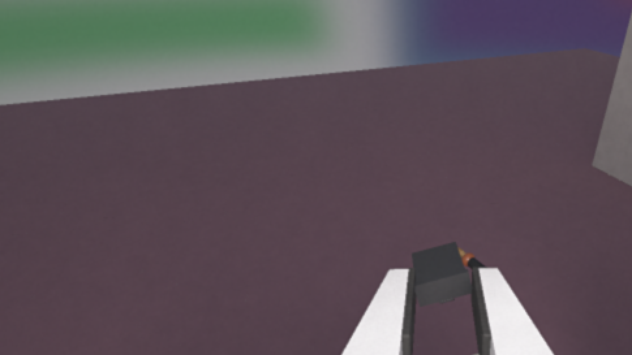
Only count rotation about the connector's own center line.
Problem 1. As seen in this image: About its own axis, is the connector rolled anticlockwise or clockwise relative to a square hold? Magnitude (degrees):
13.2° anticlockwise
